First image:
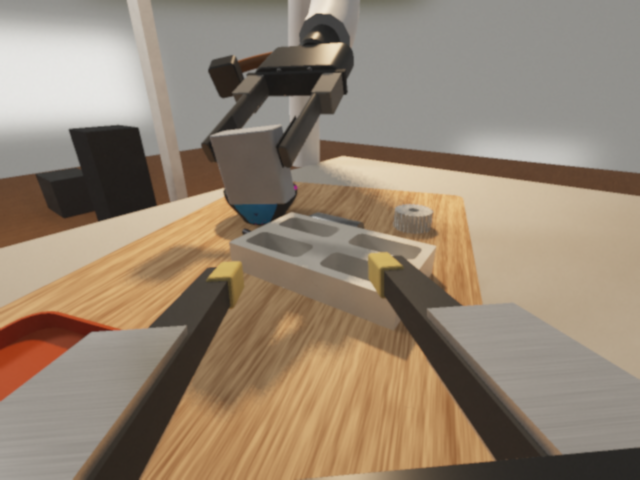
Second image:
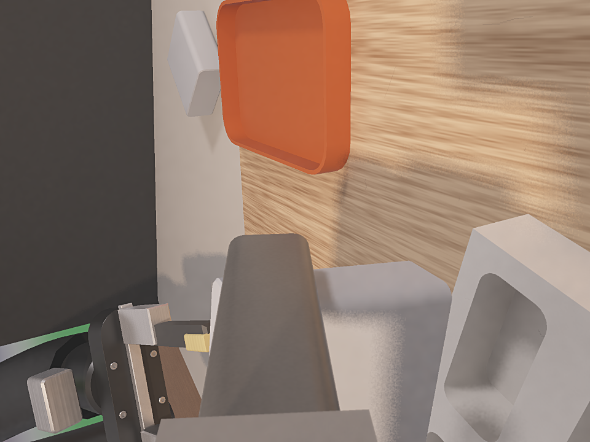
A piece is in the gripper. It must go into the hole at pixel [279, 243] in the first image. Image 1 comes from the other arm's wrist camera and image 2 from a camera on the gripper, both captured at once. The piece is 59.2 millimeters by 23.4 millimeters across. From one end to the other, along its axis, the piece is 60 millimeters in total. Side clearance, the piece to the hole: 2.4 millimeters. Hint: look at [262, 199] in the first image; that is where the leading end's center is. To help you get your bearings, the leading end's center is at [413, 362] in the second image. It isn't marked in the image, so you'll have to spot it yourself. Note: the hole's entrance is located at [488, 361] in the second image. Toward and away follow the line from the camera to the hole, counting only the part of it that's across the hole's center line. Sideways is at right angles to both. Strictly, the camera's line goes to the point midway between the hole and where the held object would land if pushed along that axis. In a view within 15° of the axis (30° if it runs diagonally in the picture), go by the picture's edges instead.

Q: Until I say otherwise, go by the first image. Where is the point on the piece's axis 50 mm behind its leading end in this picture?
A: [248, 143]
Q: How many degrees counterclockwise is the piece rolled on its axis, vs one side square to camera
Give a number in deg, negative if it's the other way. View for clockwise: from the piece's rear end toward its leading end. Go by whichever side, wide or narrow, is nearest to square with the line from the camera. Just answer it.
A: -33.2
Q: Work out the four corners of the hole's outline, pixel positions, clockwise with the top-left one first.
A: [243, 241], [263, 230], [316, 245], [297, 258]
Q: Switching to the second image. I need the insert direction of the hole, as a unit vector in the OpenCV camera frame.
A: [0.87, -0.18, 0.45]
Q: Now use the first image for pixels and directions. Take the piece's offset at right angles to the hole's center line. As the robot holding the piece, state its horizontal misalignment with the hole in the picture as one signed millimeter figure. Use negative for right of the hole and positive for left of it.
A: +12 mm
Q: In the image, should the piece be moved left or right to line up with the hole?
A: Right
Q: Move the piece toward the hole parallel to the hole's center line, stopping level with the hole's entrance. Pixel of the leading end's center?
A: [265, 238]
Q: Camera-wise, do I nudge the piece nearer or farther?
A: nearer
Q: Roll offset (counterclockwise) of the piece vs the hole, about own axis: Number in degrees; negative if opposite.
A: 13.7
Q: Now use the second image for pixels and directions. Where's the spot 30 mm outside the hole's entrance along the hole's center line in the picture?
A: [423, 388]
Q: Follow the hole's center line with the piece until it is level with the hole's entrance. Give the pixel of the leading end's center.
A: [505, 326]
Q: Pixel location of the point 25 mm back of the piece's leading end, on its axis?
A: [340, 375]
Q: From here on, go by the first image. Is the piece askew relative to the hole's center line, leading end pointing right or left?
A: right
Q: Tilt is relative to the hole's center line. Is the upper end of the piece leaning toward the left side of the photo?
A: Yes
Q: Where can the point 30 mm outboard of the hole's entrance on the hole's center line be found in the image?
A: [276, 212]
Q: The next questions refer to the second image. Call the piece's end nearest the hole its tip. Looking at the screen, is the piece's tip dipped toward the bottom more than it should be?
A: Yes
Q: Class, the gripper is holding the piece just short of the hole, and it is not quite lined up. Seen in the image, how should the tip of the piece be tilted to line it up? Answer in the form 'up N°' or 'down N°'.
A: up 8.3°
